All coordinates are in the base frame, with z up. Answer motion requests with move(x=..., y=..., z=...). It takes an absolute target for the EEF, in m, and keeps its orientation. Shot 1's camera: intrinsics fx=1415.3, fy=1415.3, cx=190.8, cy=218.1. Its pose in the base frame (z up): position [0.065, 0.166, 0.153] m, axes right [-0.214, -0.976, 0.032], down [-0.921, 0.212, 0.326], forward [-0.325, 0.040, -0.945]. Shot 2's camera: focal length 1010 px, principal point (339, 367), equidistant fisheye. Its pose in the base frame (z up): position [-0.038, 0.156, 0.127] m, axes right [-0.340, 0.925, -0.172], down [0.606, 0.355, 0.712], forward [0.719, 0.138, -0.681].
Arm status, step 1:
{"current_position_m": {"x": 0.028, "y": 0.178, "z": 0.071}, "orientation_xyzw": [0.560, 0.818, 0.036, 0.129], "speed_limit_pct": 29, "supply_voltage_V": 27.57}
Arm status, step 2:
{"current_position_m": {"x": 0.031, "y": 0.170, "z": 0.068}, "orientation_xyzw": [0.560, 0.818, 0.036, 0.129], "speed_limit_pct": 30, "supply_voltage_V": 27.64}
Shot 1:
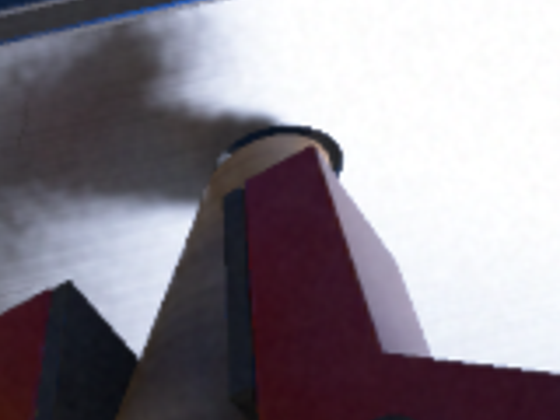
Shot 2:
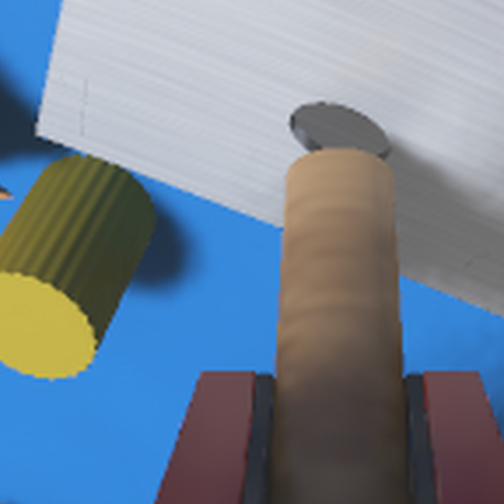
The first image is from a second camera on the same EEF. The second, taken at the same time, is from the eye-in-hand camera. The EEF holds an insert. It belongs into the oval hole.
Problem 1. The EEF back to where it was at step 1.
move(x=0.028, y=0.178, z=0.071)

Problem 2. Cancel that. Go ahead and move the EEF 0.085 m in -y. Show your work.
Now at {"x": 0.031, "y": 0.170, "z": 0.068}
Move by {"x": 0.000, "y": -0.085, "z": 0.000}
x: 0.031 + 0.000 = 0.031
y: 0.170 - 0.085 = 0.085
z: 0.068 + 0.000 = 0.068
=> move(x=0.031, y=0.085, z=0.068)

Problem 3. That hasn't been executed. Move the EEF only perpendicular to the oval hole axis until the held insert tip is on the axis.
move(x=0.030, y=0.169, z=0.068)
